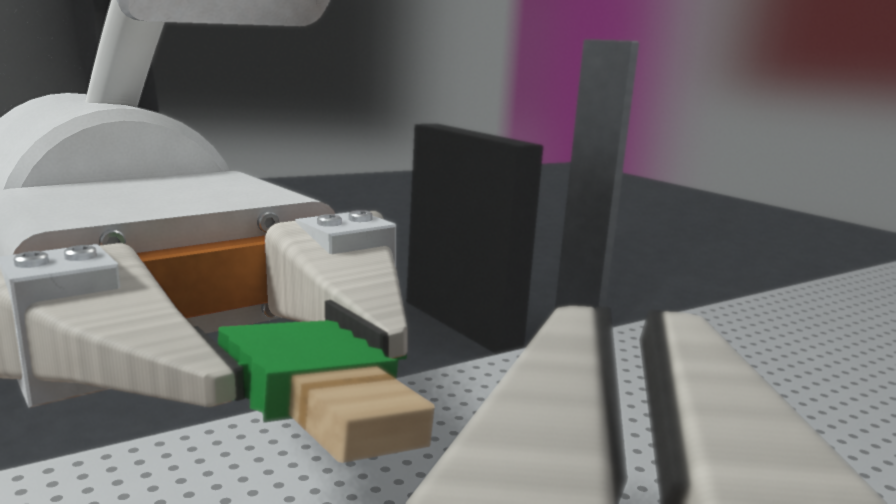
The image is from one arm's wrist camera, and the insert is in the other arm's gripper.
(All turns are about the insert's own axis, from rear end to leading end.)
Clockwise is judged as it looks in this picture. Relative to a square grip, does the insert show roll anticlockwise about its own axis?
No
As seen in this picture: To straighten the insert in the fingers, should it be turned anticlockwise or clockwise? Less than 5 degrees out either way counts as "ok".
Anticlockwise
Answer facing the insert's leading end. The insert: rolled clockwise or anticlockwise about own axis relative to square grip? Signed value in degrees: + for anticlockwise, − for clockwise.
-8
